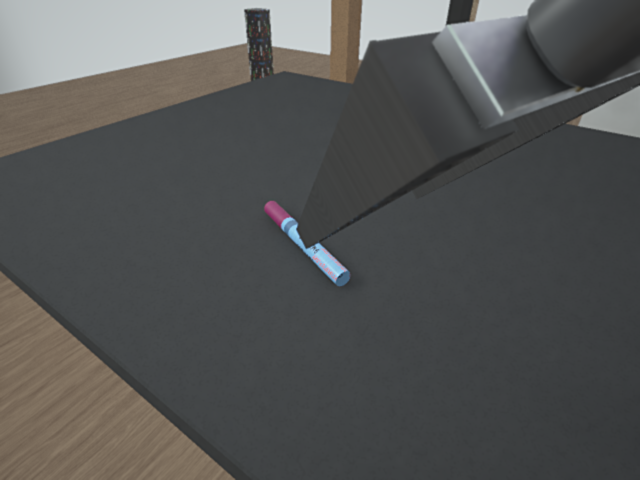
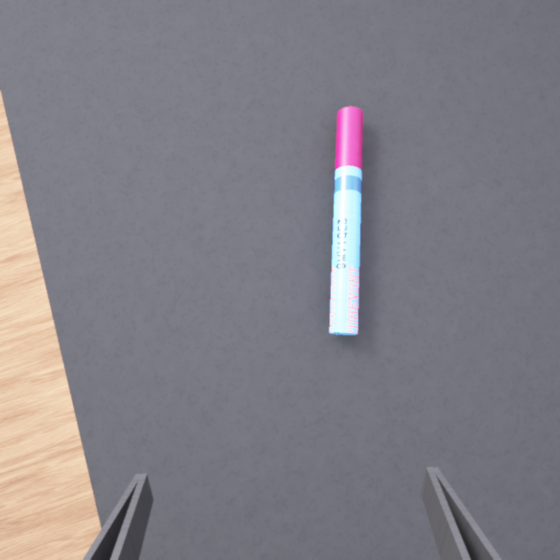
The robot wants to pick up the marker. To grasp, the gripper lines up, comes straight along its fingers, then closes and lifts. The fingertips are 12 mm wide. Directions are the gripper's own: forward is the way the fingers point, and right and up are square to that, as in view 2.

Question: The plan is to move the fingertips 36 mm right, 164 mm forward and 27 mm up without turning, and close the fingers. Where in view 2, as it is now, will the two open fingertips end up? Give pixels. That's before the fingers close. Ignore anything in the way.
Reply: (271, 213) and (406, 210)

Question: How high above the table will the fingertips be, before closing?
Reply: 9 mm

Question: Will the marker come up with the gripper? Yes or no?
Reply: Yes

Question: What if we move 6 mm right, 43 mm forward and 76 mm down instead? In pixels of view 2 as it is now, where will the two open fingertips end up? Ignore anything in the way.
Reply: (213, 509) and (387, 505)
